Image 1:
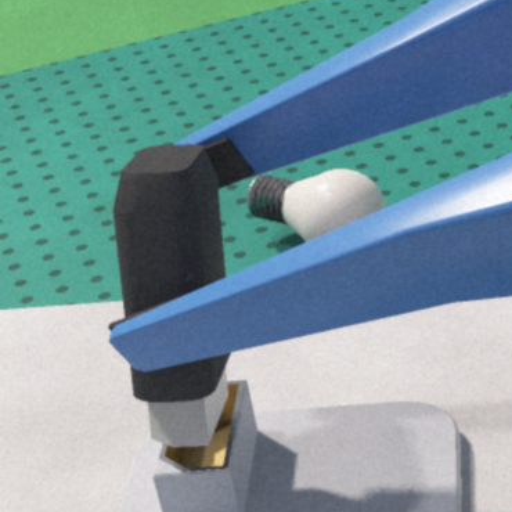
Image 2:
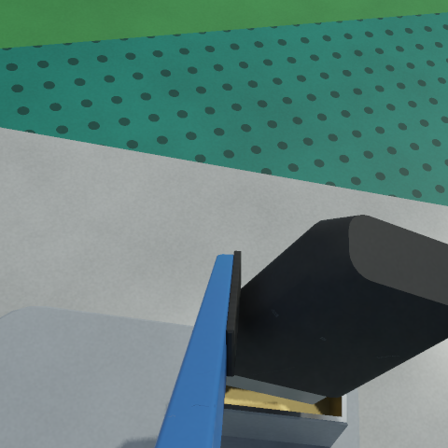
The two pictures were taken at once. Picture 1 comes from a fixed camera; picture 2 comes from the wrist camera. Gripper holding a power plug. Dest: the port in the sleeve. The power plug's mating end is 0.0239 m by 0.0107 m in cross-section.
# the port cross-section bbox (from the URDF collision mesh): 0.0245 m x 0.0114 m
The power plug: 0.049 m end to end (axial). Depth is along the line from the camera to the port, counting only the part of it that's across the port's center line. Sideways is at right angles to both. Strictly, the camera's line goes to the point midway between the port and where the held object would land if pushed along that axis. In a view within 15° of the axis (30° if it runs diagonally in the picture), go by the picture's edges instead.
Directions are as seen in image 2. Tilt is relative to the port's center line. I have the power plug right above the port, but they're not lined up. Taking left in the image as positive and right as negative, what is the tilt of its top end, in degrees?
-16°
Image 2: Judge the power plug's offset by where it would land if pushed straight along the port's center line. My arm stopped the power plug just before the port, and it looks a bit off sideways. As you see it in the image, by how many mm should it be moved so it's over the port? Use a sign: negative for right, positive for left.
-6 mm
